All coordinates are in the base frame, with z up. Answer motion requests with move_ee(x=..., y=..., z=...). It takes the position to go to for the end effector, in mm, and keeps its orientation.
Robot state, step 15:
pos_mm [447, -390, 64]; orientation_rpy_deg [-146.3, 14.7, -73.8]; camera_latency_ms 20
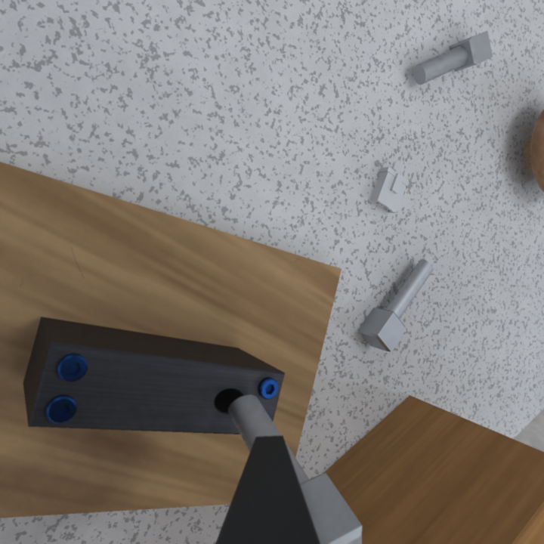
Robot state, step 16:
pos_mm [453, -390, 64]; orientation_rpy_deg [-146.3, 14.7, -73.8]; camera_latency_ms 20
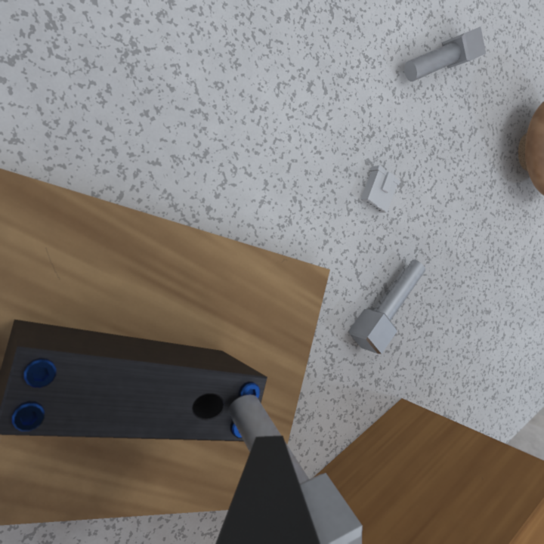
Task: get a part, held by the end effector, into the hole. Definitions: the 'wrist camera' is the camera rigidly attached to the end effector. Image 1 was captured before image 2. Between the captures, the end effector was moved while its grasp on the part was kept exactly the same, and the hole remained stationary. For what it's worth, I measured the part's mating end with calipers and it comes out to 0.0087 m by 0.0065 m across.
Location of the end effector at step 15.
[447, -390, 64]
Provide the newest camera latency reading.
20 ms
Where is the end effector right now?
[453, -390, 64]
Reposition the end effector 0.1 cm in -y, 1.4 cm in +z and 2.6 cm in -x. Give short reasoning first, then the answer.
Now at [453, -390, 64]
Move by [-26, -1, 14]
x: 453 - 26 = 427
y: -390 - 1 = -391
z: 64 + 14 = 78
Answer: move_ee(x=427, y=-391, z=78)
